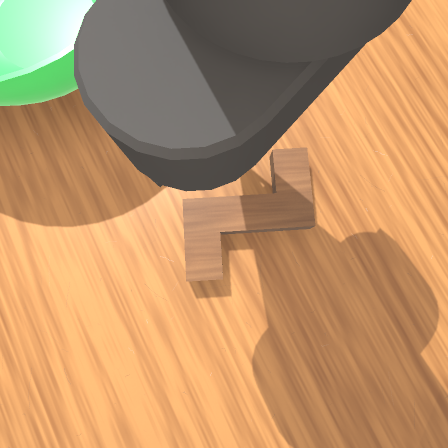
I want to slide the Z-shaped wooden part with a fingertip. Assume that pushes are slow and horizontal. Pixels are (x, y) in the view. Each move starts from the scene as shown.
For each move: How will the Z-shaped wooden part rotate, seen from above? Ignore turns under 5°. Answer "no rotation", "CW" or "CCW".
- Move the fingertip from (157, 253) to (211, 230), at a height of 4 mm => no rotation
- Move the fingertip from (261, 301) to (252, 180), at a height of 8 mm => CCW
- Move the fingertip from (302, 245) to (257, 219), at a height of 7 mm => CCW
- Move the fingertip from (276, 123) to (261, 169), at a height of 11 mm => no rotation
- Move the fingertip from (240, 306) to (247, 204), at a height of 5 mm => no rotation
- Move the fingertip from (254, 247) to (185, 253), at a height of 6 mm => CW
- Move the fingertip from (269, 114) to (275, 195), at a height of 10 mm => CW
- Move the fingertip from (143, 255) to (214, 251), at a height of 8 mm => CCW
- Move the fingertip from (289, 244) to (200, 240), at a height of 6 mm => CW
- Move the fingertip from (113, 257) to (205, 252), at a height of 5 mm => CCW
